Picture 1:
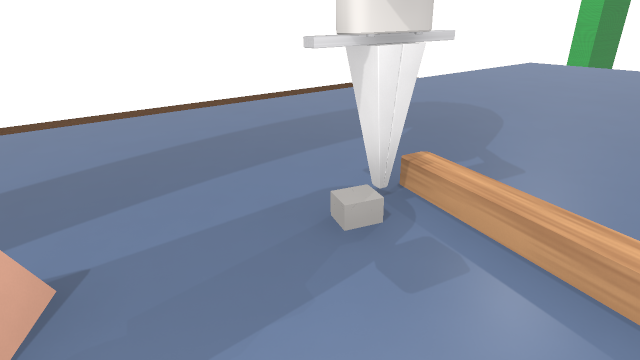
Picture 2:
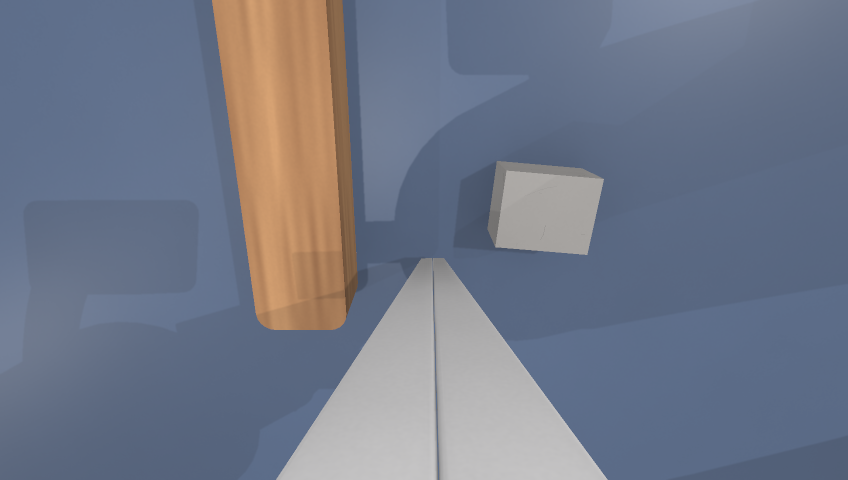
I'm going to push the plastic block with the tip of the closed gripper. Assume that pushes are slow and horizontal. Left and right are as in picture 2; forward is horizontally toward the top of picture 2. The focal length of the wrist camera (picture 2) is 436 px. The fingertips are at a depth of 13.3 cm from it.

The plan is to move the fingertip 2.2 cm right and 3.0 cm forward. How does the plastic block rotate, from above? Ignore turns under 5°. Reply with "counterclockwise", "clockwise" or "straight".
clockwise

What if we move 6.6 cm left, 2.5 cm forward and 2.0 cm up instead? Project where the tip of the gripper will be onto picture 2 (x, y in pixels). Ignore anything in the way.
(163, 206)

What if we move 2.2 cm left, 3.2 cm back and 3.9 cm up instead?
(342, 452)

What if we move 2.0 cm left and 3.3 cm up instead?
(350, 323)
